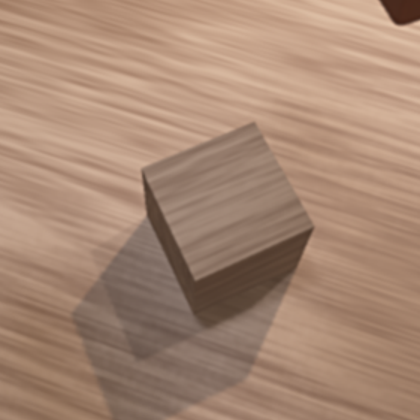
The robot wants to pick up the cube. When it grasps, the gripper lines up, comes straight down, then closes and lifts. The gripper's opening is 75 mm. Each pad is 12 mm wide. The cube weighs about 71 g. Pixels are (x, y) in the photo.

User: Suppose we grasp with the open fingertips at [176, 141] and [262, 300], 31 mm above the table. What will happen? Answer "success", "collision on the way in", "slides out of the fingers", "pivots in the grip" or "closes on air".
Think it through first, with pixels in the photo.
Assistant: Way in: clear.
The fingers overlap it by 18 mm from their tips.
Width at the pads: 48 mm
Once gripped, the pads press on it head-on.
Weight: about 71 g
Center of mass: [223, 220], 3 mm horizontally from the middle of where it's gripped
The pads can hold that.
Answer: success
